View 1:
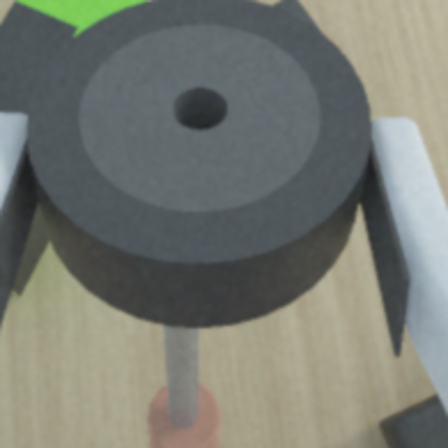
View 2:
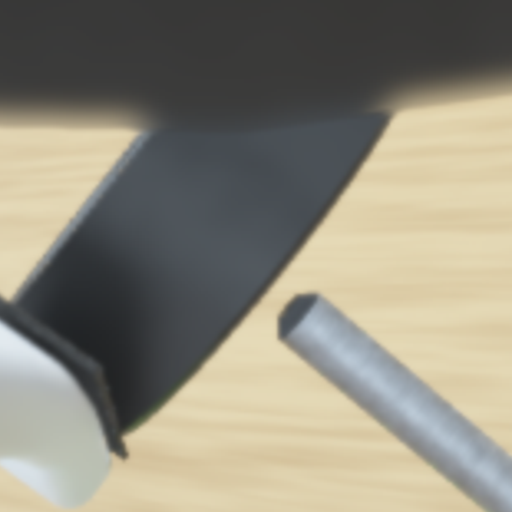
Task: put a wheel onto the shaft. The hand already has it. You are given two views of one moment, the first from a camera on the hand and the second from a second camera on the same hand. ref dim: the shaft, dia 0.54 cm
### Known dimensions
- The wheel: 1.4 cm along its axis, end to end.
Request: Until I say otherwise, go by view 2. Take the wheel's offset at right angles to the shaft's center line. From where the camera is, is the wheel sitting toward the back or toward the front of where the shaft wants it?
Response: back

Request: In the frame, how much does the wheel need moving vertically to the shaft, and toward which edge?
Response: 1.7 mm, toward the bottom edge

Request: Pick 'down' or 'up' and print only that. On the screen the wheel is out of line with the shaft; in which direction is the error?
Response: up

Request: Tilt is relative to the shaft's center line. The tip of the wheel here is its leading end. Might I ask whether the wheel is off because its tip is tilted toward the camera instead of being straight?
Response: Yes
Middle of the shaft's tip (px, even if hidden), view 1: [177, 227]
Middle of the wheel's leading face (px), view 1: [200, 180]
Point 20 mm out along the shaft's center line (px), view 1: [174, 133]
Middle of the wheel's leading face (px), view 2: [259, 257]
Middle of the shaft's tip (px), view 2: [287, 307]
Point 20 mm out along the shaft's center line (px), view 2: [104, 152]
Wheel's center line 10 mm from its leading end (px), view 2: [169, 183]
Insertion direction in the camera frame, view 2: [0.75, 0.61, 0.25]
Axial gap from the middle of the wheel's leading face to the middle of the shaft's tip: 3.8 mm
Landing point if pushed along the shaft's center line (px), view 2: [292, 285]
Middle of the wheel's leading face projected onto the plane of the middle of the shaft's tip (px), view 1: [200, 196]

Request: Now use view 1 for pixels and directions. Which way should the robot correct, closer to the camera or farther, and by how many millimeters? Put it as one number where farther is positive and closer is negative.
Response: -4.4 mm

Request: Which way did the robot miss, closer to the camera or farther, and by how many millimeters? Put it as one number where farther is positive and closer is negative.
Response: +4.4 mm
